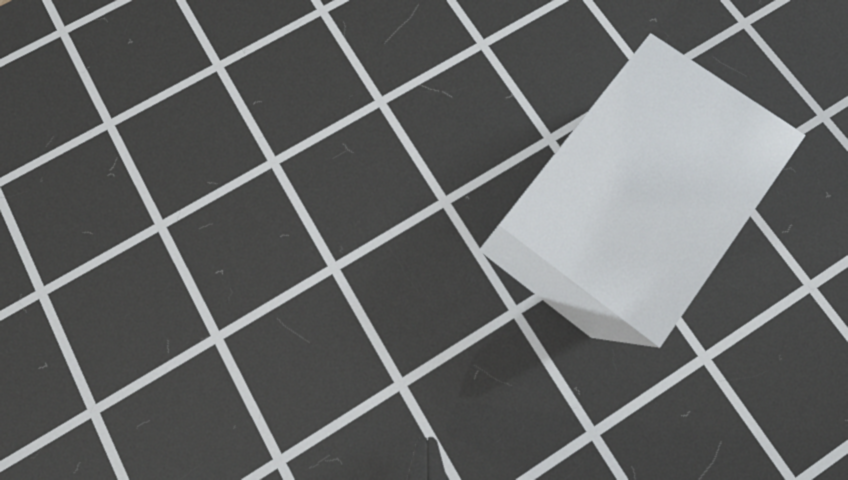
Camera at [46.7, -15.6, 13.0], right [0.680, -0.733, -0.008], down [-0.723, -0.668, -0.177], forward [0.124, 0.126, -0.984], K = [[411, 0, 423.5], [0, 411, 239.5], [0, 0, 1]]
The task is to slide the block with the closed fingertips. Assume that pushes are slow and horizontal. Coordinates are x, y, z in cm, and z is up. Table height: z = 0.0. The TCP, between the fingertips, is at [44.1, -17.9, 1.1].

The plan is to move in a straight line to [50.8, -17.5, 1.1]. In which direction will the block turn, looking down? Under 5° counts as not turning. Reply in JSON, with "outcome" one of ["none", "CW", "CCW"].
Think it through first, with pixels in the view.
The push goes from [427, 445] to [573, 253].
In the view, it goes mostly up.
The center of mass is at [617, 201]. Projected to the push's height, it's at [606, 208].
The push's line passes through the center of mass.
Pushing up, through the center of mass, slides it with almost no turn.
Answer: {"outcome": "none"}

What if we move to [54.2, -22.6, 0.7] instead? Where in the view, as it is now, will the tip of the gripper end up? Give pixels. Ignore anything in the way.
[772, 288]

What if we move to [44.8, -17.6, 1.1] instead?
[434, 415]
